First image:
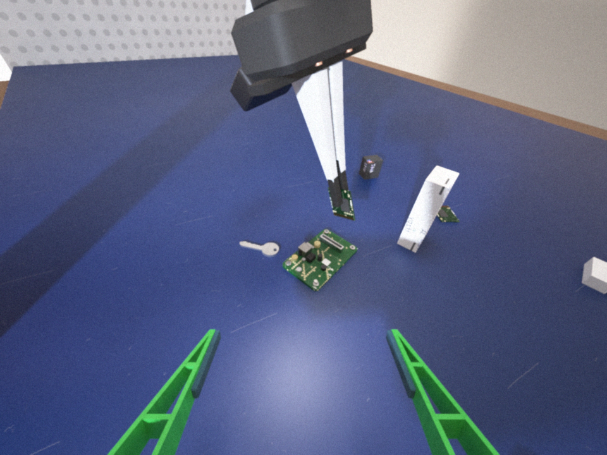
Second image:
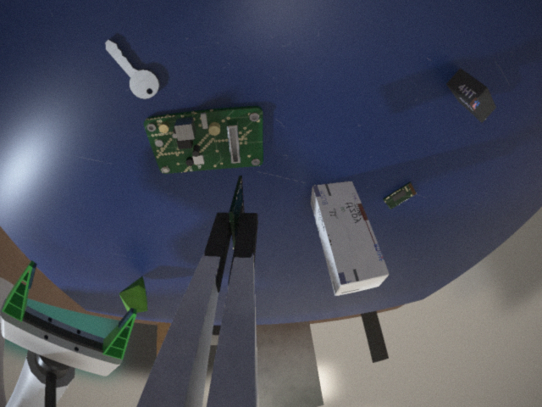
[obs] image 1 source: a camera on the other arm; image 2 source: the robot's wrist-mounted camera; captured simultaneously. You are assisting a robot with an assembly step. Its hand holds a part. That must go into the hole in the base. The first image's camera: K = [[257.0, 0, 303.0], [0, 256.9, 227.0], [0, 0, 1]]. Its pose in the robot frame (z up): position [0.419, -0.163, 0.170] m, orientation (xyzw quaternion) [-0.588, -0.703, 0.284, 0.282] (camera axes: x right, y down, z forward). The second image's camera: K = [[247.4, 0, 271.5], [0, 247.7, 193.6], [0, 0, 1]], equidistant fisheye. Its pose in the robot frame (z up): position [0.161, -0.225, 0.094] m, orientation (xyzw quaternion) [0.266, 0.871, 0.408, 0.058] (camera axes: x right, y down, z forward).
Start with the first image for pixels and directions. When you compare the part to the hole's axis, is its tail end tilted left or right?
left

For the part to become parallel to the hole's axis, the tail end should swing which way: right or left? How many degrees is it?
18.8 deg right

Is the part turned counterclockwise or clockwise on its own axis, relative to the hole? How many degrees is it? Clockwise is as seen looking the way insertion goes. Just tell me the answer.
0.0 deg

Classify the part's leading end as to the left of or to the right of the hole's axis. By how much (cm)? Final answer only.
0.78 cm right

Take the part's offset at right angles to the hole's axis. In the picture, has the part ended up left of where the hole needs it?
No

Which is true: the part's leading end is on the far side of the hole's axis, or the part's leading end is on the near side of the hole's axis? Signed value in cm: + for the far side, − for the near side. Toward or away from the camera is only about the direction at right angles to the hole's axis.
-0.01

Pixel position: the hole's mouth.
[331, 241]

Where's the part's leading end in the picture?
[344, 217]

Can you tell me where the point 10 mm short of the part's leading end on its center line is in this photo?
[342, 209]

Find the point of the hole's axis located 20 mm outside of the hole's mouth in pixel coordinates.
[334, 227]

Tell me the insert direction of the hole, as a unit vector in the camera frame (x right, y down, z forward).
[-0.06, 0.73, 0.68]

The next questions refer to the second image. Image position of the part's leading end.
[242, 196]

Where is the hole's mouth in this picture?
[234, 145]

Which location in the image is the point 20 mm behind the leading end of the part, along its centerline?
[237, 217]

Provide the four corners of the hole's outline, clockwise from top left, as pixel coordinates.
[229, 128], [235, 127], [238, 161], [233, 162]

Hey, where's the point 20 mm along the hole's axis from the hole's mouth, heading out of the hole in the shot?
[234, 166]

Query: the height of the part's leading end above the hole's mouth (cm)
3.63

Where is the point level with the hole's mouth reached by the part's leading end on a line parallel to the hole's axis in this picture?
[240, 154]

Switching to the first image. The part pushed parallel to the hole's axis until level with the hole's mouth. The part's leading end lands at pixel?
[338, 242]
